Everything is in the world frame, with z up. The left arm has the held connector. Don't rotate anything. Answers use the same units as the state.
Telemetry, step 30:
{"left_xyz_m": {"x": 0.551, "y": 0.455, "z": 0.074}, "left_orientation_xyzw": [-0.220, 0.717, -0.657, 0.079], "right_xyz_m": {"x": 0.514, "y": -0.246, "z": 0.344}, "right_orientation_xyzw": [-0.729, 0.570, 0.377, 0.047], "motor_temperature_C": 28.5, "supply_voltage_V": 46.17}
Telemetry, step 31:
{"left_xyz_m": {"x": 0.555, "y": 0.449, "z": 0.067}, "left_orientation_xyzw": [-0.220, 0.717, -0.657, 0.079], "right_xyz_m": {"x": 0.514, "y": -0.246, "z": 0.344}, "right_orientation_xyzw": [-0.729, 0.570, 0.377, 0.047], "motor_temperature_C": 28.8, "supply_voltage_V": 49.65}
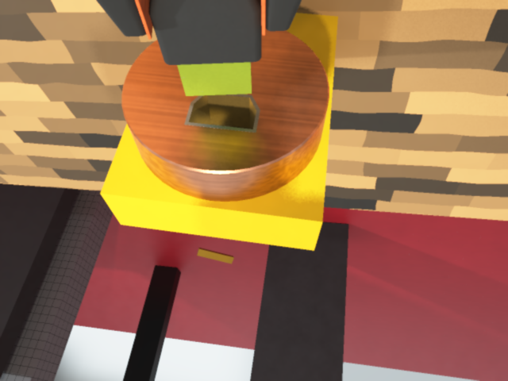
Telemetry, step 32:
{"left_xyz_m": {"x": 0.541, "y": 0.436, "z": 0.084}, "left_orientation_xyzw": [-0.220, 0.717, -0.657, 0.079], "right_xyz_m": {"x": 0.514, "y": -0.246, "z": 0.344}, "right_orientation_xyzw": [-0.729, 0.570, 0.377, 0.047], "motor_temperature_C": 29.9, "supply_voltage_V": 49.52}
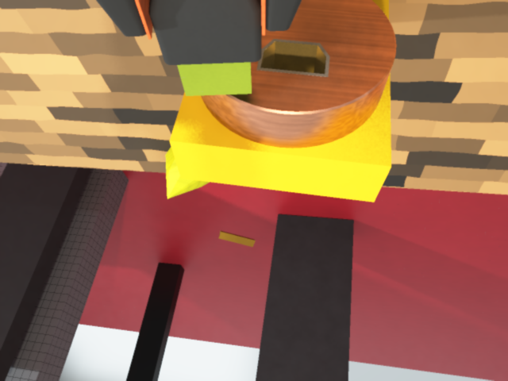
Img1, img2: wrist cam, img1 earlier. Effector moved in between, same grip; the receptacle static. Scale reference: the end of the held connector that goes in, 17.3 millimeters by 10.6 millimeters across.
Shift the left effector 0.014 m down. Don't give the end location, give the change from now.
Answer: {"x": 0.000, "y": 0.000, "z": -0.014}
